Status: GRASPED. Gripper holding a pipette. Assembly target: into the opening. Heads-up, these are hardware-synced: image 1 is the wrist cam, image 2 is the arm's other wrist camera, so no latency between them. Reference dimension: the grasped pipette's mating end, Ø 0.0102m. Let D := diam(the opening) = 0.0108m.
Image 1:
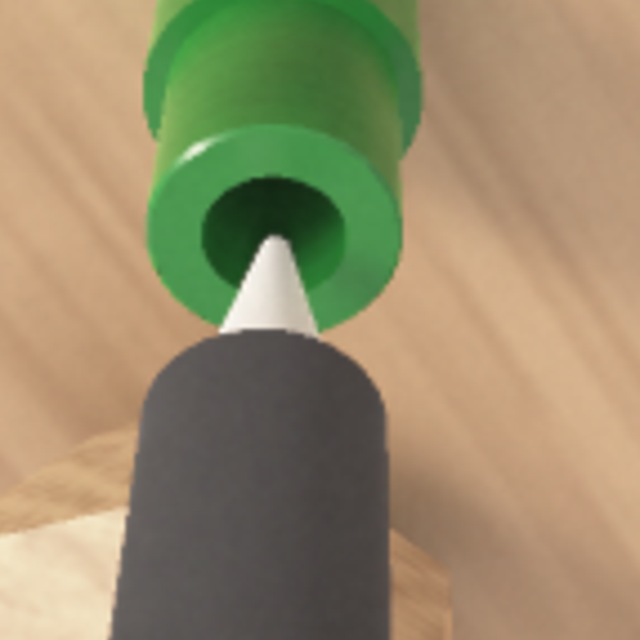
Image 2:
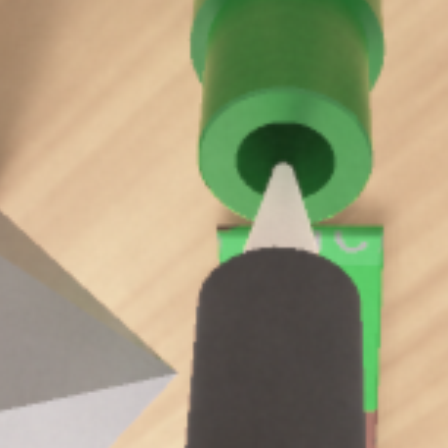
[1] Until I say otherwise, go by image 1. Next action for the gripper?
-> It's lined up and straight, so slide it straight in.
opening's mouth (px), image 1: (274, 237)
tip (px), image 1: (275, 248)
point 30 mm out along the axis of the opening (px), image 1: (257, 510)
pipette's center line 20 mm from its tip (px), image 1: (264, 421)
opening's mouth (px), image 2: (285, 162)
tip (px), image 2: (283, 171)
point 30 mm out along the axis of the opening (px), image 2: (281, 366)
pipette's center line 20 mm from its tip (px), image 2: (280, 302)
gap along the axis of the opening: 2 mm
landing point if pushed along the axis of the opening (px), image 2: (283, 161)
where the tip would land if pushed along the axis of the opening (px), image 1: (276, 236)
